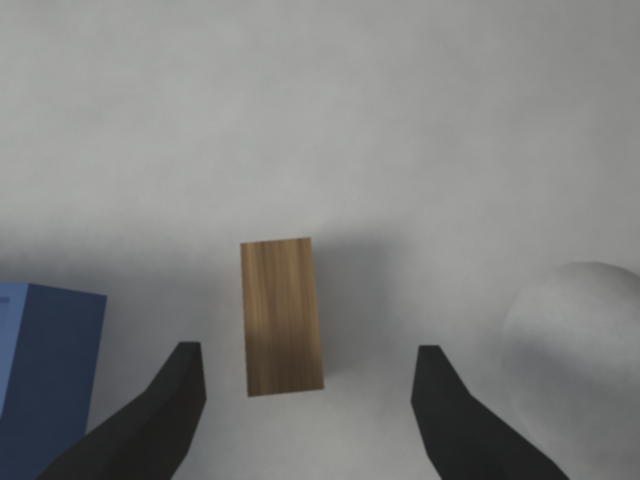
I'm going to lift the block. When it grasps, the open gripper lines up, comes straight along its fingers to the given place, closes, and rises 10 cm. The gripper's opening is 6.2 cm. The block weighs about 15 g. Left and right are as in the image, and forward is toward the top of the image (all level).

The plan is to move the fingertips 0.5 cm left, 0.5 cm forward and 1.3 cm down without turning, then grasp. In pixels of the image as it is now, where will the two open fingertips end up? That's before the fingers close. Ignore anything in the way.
(199, 353) and (387, 355)

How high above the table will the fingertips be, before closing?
1.3 cm

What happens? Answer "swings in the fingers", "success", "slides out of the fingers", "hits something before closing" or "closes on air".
success
